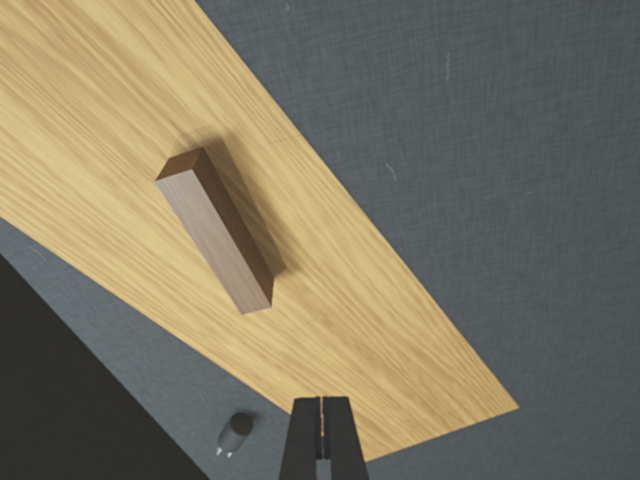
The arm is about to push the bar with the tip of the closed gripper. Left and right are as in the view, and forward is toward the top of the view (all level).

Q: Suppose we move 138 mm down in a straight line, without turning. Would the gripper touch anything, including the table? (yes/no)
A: no
